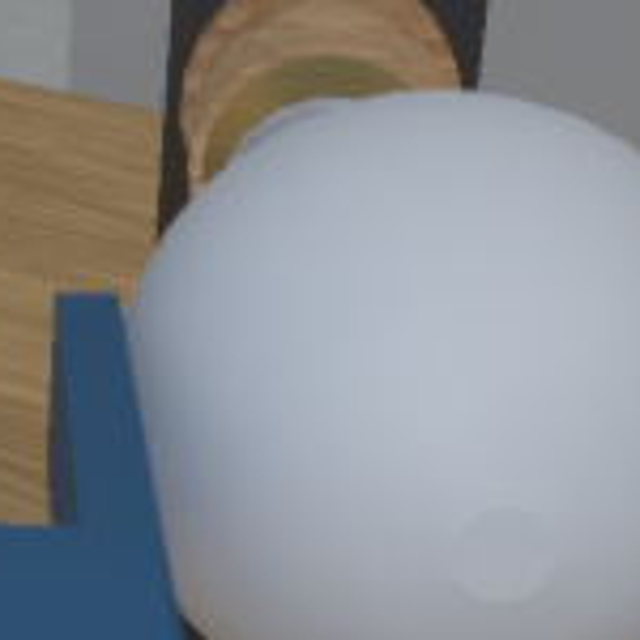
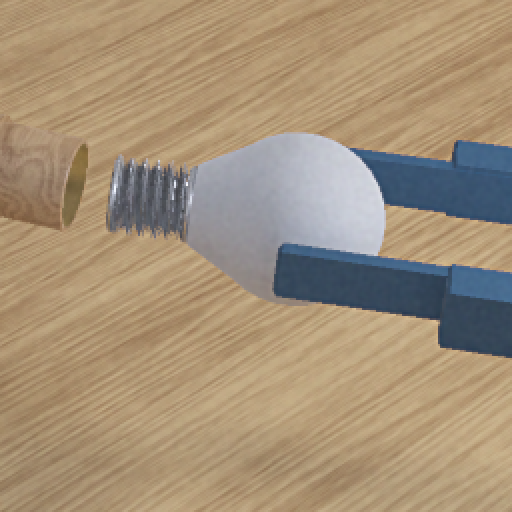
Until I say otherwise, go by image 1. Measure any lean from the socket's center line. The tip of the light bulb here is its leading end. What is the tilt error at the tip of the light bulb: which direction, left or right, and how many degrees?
Left, 8°
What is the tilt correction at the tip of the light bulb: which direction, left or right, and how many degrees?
Right, 8°
